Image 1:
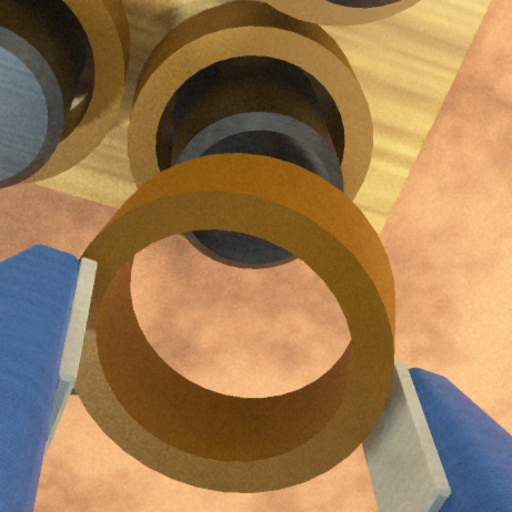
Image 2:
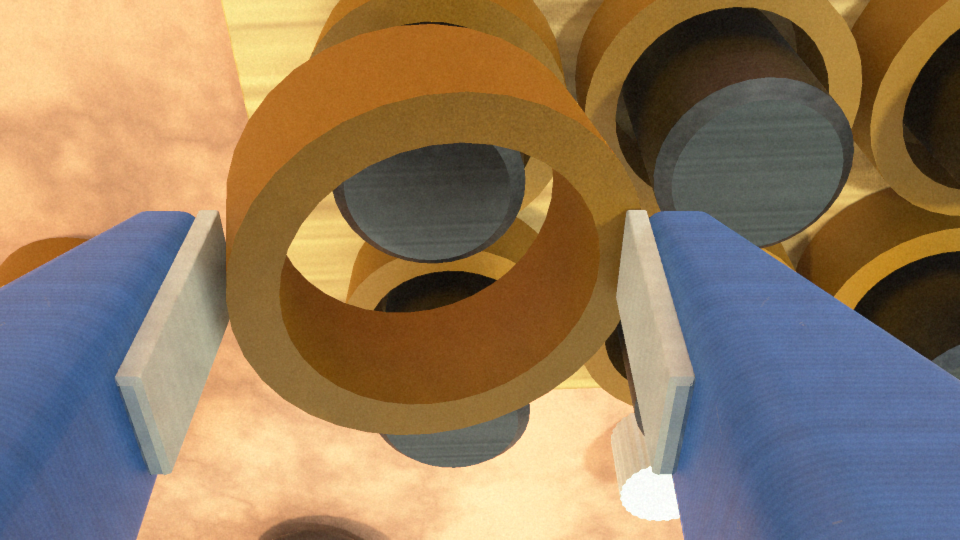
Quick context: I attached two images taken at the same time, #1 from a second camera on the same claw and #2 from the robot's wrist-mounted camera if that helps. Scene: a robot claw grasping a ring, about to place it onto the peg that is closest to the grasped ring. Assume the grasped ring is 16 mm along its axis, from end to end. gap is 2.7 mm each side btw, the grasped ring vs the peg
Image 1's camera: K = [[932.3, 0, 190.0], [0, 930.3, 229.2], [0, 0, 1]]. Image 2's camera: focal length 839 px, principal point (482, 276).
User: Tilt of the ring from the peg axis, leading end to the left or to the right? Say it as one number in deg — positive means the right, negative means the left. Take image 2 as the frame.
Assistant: -14
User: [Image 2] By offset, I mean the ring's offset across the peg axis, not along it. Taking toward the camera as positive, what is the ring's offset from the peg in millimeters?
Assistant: 7.6 mm
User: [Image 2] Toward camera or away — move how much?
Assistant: 7.6 mm away from the camera.
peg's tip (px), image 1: (257, 199)
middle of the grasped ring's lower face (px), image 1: (242, 296)
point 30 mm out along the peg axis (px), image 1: (272, 310)
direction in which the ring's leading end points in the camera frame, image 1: [0.21, -0.35, 0.91]
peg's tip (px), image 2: (427, 191)
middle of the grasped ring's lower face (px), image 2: (417, 202)
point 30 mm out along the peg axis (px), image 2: (411, 340)
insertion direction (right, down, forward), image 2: [0.00, -0.59, 0.81]
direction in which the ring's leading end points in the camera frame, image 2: [-0.23, -0.59, 0.77]
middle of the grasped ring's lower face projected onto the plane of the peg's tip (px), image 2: (425, 138)
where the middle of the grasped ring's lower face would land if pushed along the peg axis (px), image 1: (237, 242)
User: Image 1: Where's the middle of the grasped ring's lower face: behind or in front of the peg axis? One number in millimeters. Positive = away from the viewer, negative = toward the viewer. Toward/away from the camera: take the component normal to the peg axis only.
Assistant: +6.7
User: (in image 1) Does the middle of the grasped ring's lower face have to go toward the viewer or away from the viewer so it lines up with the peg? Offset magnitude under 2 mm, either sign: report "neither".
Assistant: toward
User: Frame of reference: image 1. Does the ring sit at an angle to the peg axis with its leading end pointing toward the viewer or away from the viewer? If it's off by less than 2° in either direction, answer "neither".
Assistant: away
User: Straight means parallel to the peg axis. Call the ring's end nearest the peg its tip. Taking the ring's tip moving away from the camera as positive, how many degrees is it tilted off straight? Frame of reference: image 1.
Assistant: 8°
